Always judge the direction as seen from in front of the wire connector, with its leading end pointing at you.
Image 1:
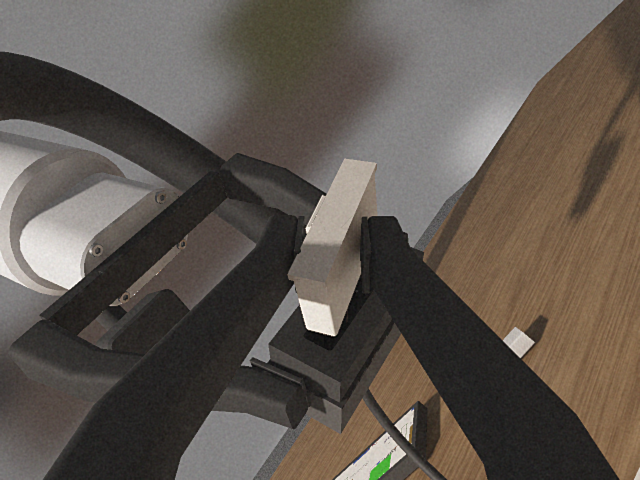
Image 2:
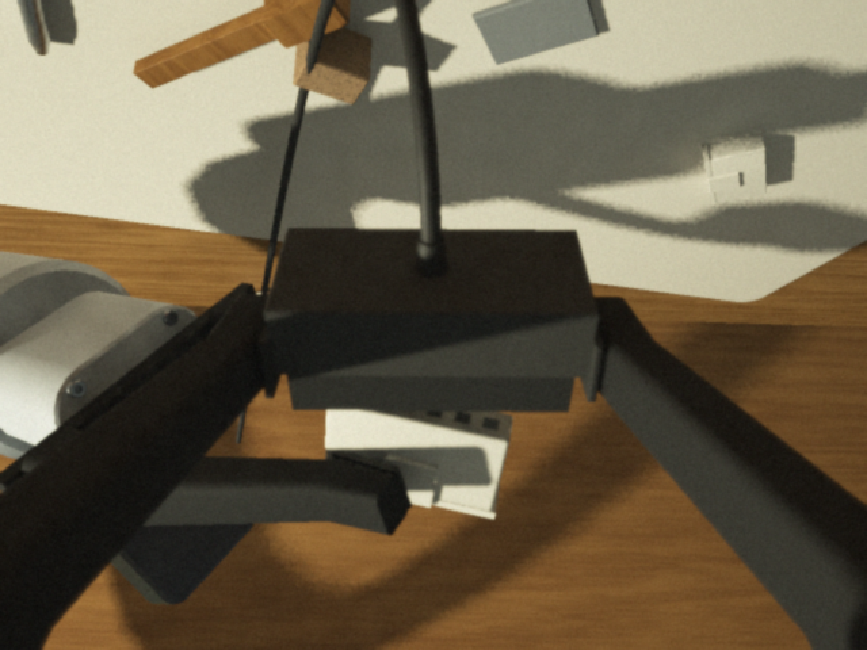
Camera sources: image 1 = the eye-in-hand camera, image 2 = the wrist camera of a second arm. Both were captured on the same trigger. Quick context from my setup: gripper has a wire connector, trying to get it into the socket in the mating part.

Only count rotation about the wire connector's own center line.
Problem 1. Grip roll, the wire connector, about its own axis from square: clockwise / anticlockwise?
anticlockwise
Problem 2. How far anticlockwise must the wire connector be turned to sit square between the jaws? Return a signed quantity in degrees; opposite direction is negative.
-19
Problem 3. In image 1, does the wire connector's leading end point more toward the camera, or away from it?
away
